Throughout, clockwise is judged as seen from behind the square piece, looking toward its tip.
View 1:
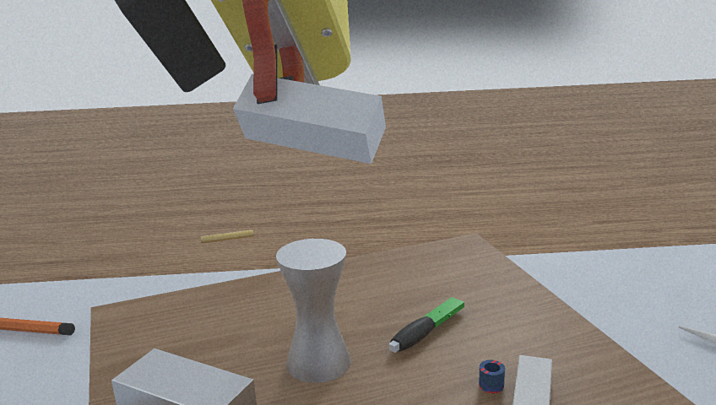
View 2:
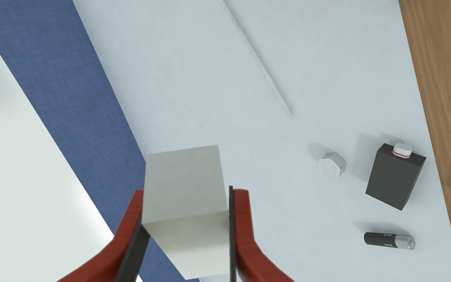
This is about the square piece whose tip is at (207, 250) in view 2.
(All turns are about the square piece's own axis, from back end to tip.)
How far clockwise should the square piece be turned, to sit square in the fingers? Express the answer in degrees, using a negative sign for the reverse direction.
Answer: 8
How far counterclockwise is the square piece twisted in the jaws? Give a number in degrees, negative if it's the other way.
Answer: 8
